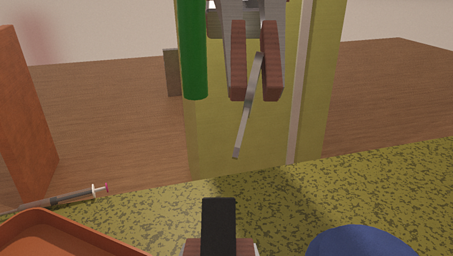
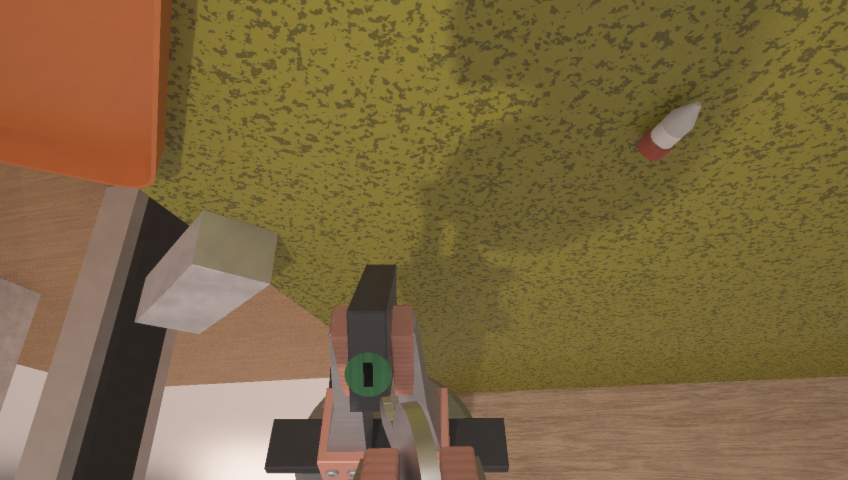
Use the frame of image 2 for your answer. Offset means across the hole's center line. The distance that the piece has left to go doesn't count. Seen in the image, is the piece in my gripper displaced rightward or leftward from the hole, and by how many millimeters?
Rightward, 5.3 mm
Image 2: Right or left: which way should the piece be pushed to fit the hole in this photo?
It should be pushed to the left.
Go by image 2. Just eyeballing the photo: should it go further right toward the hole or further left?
It should go further left.
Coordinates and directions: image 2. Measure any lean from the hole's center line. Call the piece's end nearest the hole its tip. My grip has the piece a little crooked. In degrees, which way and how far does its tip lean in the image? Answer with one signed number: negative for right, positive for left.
13°
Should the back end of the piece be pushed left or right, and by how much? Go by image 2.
Left, 13°
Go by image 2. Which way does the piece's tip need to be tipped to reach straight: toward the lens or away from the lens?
Toward the lens, by 7°.
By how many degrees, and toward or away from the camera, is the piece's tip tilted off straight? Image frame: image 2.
7 degrees, away from the camera.
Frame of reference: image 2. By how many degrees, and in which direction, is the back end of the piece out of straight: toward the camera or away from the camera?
7°, toward the camera
